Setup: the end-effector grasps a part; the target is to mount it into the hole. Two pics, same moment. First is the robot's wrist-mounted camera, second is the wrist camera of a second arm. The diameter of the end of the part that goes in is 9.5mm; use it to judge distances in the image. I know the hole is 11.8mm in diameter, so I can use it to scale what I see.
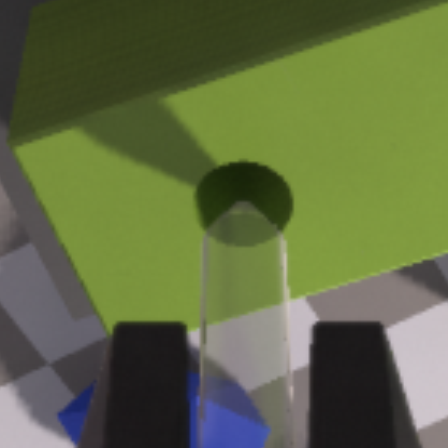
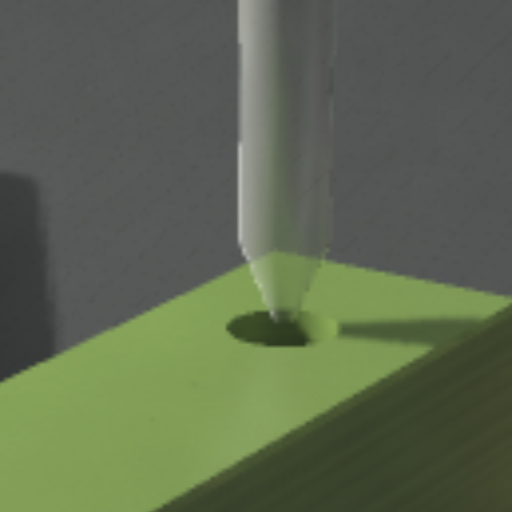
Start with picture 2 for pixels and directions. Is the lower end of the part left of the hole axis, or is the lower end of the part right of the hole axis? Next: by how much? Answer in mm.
right, 0.1 mm
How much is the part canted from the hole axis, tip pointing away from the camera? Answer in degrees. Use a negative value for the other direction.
1
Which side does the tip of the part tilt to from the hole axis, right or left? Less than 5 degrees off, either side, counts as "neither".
neither
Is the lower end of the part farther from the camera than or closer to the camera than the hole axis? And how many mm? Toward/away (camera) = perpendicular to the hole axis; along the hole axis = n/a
closer, 0.1 mm
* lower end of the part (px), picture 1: (243,209)
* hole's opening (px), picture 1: (243,204)
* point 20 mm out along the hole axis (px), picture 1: (243,305)
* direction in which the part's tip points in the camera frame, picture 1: [-0.01, -0.57, 0.82]
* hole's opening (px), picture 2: (282,327)
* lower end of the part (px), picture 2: (283,317)
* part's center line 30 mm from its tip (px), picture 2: (287,39)
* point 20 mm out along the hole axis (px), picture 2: (283,144)
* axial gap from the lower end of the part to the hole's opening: 1.2 mm
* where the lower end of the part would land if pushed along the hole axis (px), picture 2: (283,328)
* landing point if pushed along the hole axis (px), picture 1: (243,203)
